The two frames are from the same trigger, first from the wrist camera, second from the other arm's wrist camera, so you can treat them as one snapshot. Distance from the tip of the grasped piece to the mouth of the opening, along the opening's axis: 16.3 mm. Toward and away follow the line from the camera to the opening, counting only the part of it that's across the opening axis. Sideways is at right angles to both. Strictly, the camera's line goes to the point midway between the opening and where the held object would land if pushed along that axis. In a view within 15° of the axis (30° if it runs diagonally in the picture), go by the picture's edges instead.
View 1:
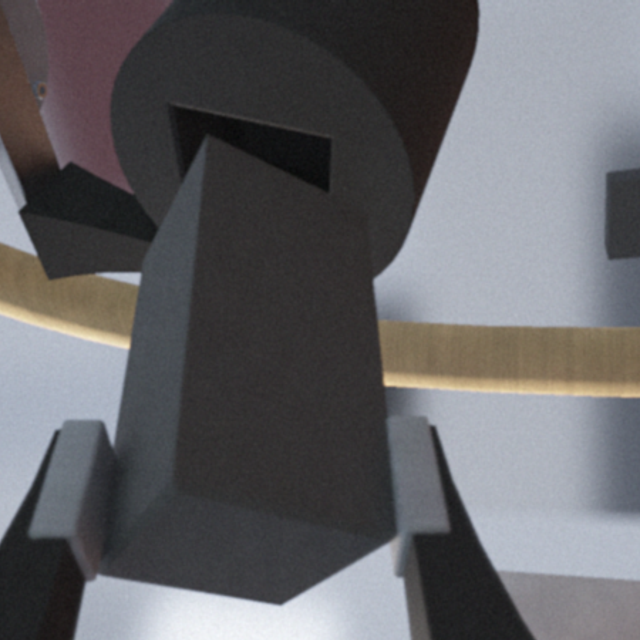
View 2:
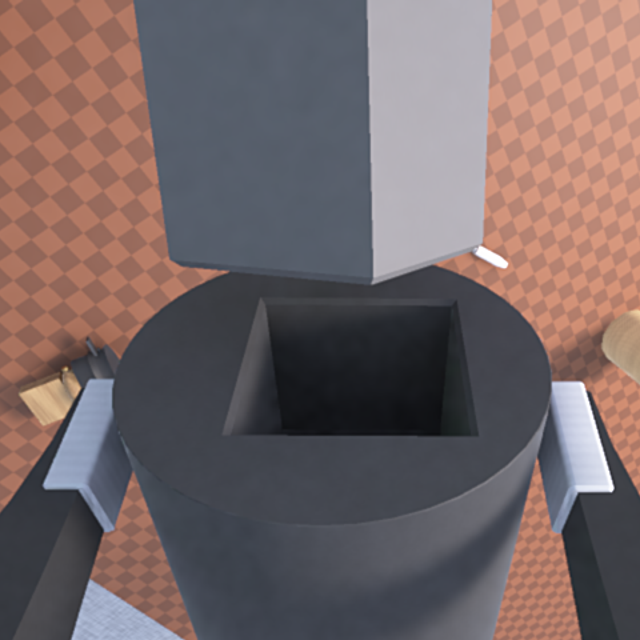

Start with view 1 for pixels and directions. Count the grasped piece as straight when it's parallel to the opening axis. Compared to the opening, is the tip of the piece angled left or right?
Left.
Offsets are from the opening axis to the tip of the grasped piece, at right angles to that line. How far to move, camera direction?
5.2 mm away from the camera.
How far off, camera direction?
5.2 mm too close to the camera.
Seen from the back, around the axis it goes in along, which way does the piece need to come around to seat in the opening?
Counterclockwise
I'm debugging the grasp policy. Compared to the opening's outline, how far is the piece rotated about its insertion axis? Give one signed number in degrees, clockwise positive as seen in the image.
30°
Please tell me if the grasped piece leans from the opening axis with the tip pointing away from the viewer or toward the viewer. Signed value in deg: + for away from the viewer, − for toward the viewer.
10
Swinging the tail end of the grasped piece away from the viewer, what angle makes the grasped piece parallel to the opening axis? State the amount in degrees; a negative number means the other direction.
10
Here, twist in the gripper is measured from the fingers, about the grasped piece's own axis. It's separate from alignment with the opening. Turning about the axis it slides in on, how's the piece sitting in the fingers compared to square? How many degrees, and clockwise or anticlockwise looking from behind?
30 degrees clockwise
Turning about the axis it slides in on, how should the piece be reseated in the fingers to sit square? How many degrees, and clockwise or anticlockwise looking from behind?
30 degrees anticlockwise
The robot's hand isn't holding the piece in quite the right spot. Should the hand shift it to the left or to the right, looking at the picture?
It should shift it to the left.
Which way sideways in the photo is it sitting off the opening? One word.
right
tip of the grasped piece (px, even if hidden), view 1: [250, 234]
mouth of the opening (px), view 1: [254, 193]
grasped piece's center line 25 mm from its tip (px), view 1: [247, 317]
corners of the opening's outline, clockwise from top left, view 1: [170, 106], [330, 140], [325, 267], [193, 235]
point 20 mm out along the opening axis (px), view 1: [222, 249]
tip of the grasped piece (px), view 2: [335, 258]
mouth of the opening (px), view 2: [355, 357]
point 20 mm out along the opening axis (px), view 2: [352, 254]
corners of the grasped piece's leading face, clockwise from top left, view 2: [181, 266], [313, 241], [473, 250], [370, 284]
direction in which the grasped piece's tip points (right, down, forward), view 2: [0.02, 0.93, 0.36]
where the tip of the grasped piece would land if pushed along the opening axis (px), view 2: [339, 338]
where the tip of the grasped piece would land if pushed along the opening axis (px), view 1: [275, 188]
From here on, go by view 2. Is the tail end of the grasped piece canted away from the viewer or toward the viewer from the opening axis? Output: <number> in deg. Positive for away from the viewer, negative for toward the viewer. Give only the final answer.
20
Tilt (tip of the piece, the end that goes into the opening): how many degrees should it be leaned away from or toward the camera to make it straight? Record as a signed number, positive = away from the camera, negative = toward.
20°
